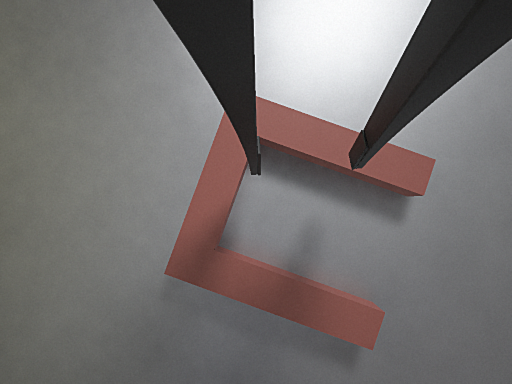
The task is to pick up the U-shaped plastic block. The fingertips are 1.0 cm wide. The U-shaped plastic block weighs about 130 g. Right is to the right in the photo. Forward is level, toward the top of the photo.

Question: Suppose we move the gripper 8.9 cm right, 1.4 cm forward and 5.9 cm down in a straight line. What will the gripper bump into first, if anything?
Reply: The U-shaped plastic block
